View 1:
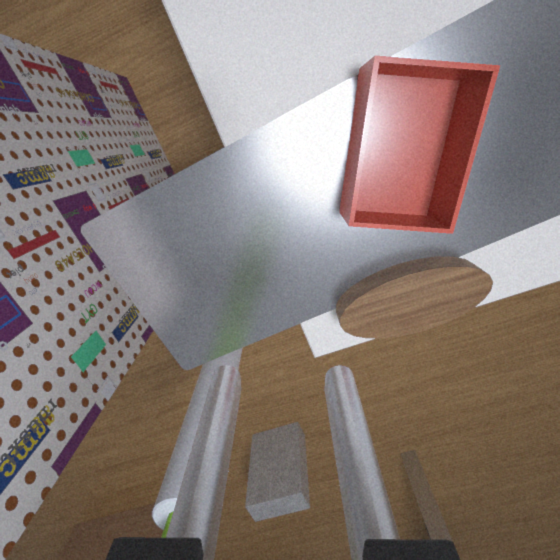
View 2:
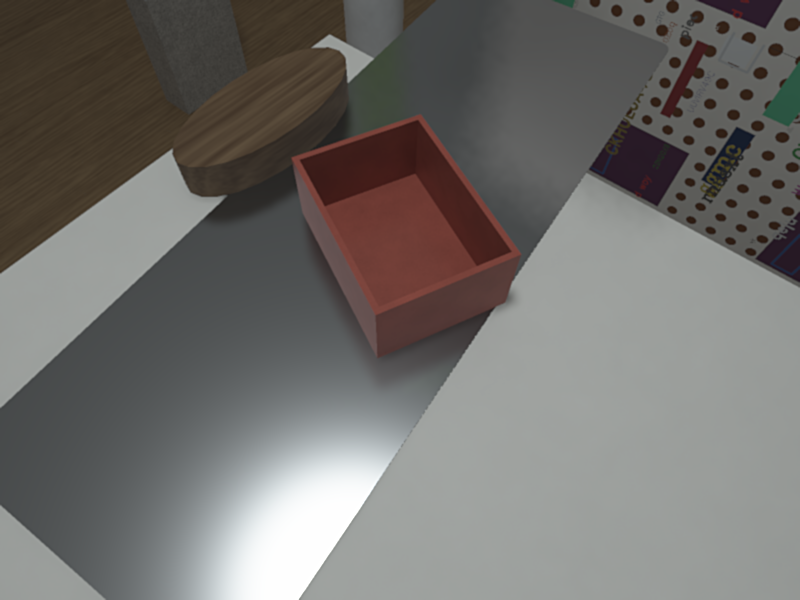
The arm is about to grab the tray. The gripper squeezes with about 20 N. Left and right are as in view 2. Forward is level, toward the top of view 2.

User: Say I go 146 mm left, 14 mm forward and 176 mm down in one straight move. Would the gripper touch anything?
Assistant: No.
